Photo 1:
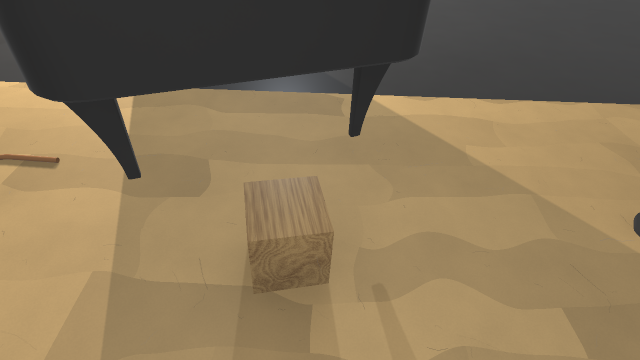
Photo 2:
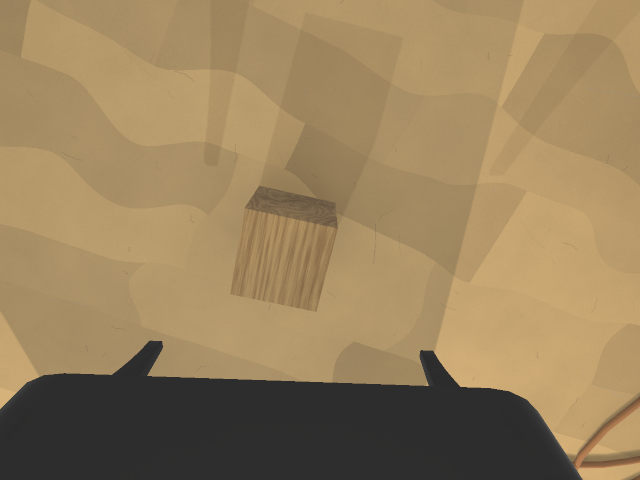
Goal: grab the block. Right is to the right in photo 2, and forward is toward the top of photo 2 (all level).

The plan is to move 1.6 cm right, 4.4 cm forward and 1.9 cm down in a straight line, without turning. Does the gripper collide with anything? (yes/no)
no
